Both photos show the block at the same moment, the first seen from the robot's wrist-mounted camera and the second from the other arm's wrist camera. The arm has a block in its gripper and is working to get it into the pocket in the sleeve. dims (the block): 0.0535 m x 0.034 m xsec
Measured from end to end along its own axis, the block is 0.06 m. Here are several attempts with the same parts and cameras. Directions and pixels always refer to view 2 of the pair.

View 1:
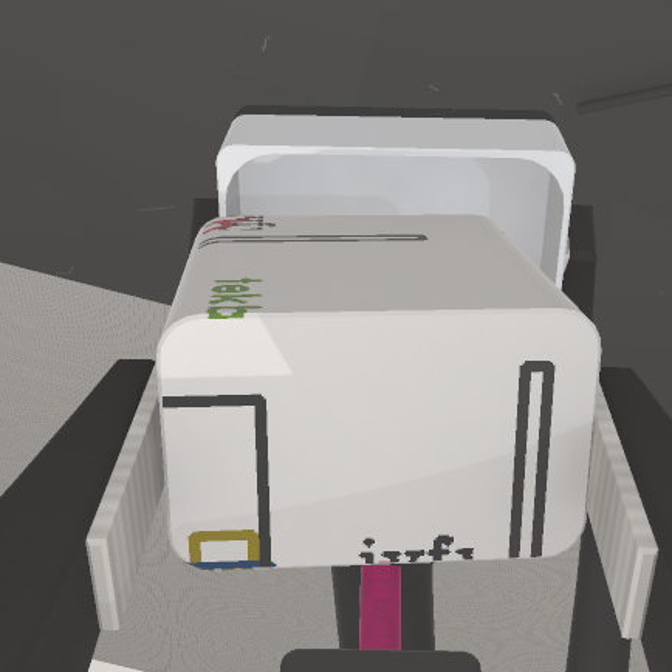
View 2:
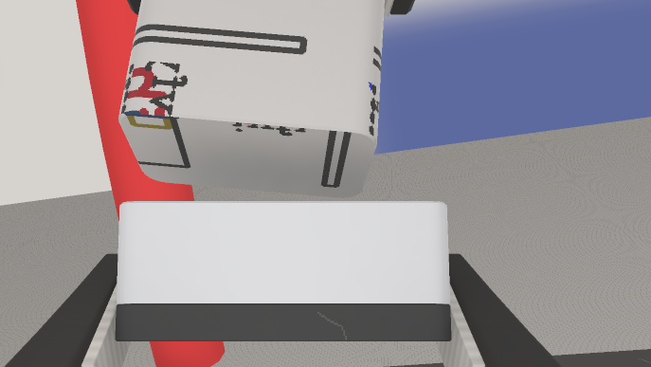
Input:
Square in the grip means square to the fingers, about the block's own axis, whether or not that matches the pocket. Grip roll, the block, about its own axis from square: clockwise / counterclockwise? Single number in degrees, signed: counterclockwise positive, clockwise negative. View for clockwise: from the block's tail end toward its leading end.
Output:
0
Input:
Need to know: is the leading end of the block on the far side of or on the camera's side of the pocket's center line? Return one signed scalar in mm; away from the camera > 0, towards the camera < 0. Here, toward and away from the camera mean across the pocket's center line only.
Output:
-2.8
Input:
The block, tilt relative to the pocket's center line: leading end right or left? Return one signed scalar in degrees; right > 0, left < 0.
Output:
-6
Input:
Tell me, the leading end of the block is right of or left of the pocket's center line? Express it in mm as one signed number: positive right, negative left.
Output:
-7.6

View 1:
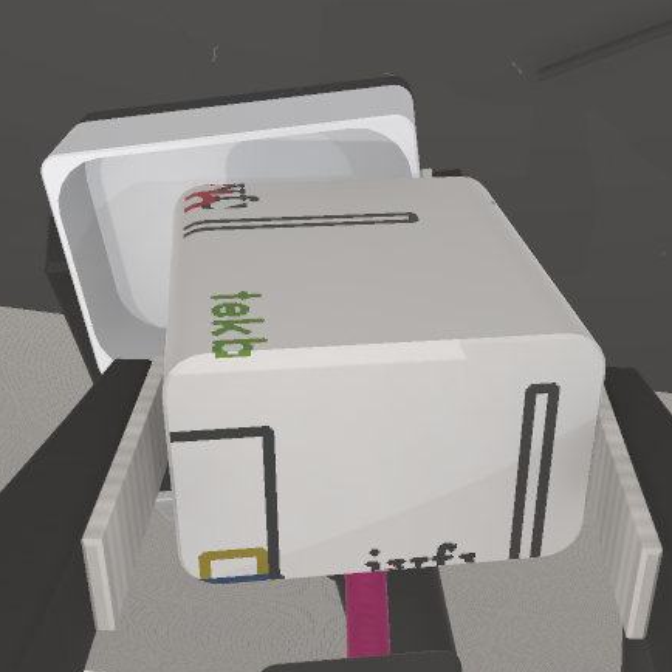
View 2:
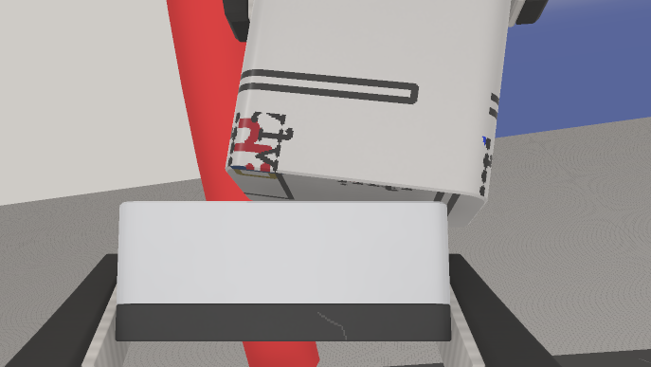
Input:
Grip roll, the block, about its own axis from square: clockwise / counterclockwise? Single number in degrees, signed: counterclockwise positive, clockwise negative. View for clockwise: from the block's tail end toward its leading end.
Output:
0
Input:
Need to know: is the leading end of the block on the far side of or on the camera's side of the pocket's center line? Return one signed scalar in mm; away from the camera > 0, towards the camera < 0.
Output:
-2.1
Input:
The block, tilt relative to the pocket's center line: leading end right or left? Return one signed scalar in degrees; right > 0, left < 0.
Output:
-9
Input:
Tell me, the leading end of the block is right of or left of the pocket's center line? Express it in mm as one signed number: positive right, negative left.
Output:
15.7

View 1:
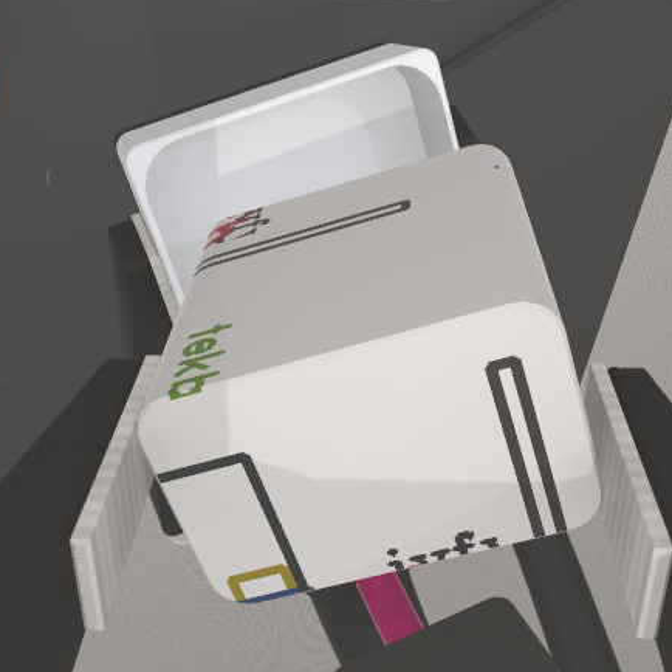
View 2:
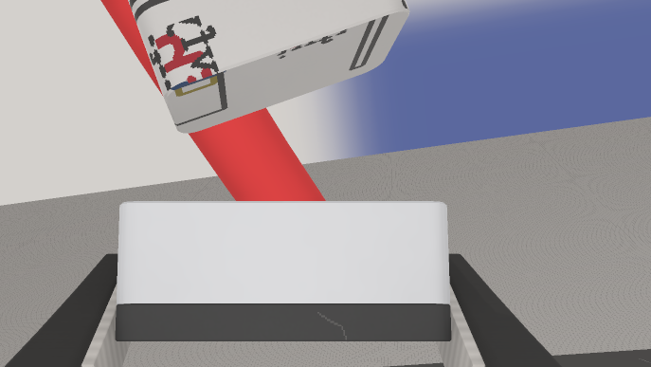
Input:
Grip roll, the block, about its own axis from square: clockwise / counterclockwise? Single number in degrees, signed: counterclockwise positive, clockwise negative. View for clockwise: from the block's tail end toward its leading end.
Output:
18
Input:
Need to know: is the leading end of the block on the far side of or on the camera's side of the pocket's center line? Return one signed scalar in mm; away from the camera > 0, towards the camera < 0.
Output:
-6.1
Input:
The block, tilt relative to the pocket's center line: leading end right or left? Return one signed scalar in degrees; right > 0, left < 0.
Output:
20
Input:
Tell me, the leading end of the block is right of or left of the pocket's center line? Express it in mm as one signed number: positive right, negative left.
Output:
0.6

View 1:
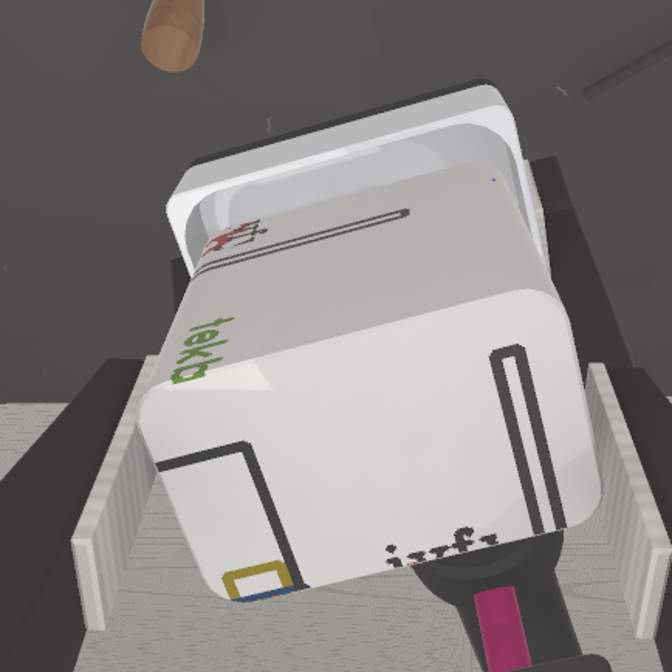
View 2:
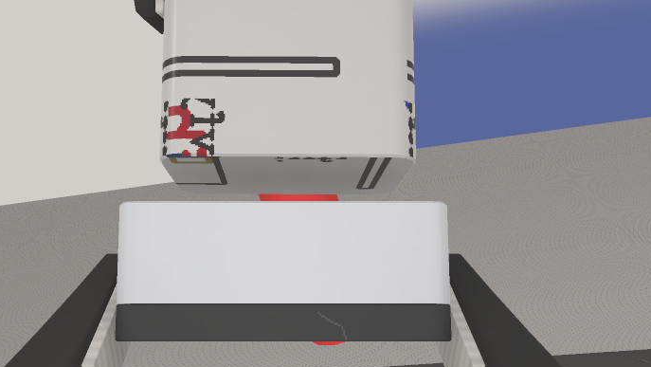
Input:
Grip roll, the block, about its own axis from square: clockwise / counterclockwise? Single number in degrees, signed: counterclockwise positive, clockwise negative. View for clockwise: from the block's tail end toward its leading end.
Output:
16
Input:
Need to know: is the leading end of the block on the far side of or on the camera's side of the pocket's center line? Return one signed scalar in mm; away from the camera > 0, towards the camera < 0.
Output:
-0.3
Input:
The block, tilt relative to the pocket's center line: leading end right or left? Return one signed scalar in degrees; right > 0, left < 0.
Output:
0
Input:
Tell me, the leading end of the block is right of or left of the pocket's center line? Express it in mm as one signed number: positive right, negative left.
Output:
0.9
